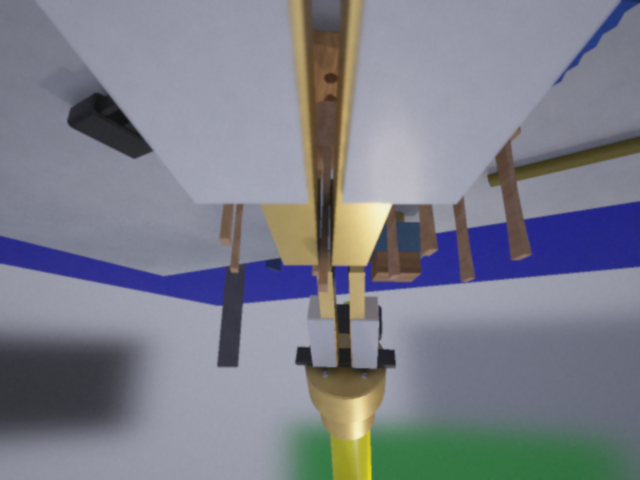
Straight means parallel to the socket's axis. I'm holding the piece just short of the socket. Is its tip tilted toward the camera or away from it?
Away from the camera.
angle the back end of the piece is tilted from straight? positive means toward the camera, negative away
+7°
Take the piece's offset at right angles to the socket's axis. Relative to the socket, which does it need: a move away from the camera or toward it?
toward
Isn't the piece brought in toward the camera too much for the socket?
No
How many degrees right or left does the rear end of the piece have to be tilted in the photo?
2° right.
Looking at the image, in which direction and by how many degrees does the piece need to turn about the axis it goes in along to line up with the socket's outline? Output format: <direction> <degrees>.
clockwise 9
